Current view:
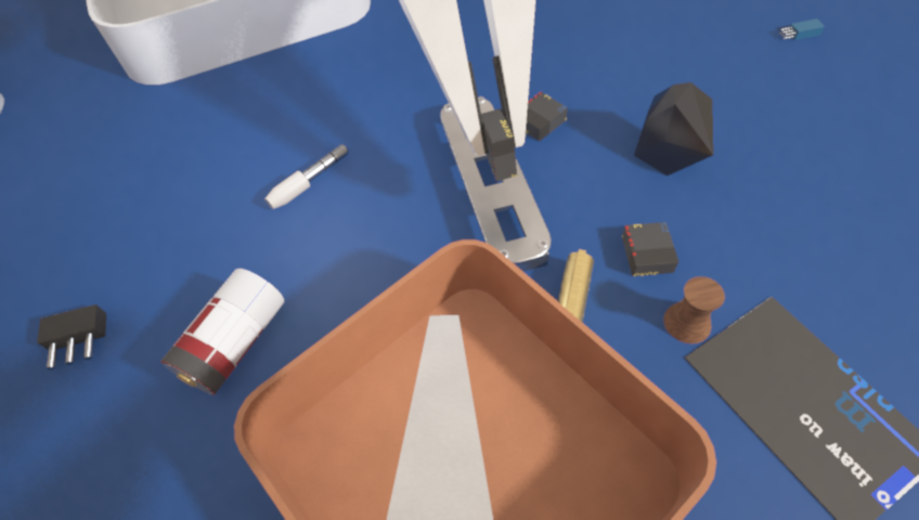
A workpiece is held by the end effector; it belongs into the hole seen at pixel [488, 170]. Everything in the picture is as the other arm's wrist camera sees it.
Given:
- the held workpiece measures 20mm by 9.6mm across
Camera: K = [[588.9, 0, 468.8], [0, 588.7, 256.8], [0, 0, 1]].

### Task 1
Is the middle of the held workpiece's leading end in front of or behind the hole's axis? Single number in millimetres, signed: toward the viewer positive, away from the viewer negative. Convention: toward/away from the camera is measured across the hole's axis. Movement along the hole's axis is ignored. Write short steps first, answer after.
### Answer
Leading end at x=500, y=164, hole at x=488, y=170
Gap along the axis ≈ 26.0 mm
Pushed straight in, it lands at x=500, y=200
Its miss has a component of 30.4 px toward the viewer
Scale that way ≈ 1.51 px/mm
Offset = 30.4 / 1.51 = 20.1 mm
Answer: 20.1
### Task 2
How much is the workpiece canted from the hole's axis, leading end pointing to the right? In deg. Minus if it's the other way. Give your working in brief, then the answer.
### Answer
Leading end at x=500, y=164
20 mm back along its center line: x=496, y=131
If it were straight, that would be at x=501, y=132
The difference has a component of 4.0 px to the left
At about 2.31 px/mm, that's 4.0 / 2.31 = 1.7 mm
Its tail end leans asin(1.7 / 20) = 5° that way, so its leading end points to the right
Answer: 5
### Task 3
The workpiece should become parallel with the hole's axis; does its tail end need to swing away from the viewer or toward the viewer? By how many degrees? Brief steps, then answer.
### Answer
If it were straight, the workpiece would be seen about 43° from end-on
It's seen about 45° from end-on
Its tail end leans 45 - 43 = 2° away from the viewer, so its leading end points toward the viewer
Answer: 2 deg toward
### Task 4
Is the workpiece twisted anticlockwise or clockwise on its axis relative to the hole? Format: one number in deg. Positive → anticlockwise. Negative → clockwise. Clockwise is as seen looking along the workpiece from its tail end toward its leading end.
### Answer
-1
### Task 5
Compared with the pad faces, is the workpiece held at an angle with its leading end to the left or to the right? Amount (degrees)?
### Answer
4 deg right
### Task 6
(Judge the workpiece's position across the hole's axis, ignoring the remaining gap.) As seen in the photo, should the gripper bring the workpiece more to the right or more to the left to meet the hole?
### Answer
It should bring it more to the left.
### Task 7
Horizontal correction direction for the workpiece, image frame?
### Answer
left
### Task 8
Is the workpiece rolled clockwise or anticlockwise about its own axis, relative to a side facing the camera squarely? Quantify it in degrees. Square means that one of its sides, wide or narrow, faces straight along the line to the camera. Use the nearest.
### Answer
11 deg anticlockwise
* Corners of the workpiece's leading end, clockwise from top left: x=485, y=153, x=504, y=147, x=517, y=176, x=496, y=182
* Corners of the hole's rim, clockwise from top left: x=473, y=158, x=492, y=153, x=504, y=182, x=484, y=187
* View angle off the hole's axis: 42 deg
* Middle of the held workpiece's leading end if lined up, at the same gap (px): x=487, y=133
